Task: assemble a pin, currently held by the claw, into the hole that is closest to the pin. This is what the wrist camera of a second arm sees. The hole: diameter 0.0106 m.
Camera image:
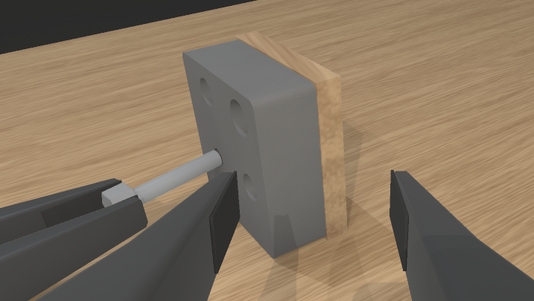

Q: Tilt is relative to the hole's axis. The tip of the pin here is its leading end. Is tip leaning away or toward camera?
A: away
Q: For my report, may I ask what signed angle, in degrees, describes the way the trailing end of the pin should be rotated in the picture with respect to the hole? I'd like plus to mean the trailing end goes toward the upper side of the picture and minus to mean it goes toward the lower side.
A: +7°
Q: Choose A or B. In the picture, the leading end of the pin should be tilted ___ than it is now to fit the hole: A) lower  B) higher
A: A
